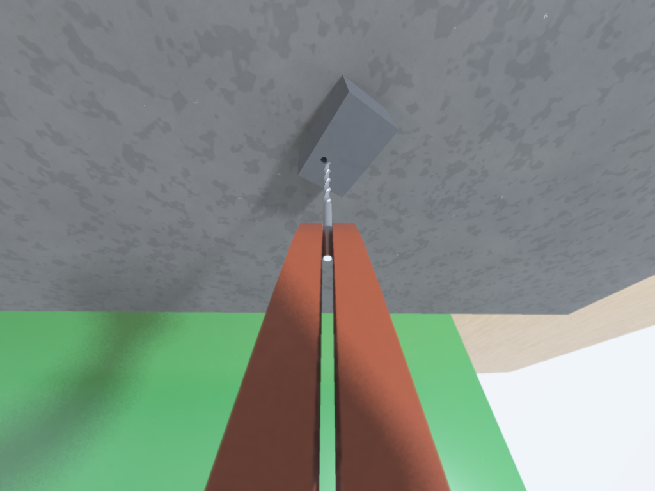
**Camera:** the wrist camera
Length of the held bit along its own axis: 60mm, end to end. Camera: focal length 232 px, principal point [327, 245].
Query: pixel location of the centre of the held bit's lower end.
[327, 164]

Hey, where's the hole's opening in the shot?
[323, 160]

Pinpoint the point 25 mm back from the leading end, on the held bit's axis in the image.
[327, 192]

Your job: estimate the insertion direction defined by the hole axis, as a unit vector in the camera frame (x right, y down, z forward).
[-0.07, -0.76, 0.65]

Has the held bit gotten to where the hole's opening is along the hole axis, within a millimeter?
No

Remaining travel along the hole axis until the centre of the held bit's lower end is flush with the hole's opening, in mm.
9.8 mm

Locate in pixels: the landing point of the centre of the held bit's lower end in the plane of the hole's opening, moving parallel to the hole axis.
[326, 153]

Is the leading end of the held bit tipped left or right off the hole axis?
Right

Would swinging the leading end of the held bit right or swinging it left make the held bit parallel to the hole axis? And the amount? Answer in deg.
3° left

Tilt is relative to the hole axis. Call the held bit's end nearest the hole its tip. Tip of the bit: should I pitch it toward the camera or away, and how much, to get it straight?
Toward, 5°

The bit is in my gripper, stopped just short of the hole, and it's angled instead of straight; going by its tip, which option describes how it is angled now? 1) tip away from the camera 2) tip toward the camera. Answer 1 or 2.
1

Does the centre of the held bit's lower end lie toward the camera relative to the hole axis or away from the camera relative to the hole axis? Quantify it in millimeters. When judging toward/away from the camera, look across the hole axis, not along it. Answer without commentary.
3.5 mm toward

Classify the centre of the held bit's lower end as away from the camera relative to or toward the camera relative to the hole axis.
Toward

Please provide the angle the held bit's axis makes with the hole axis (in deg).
6
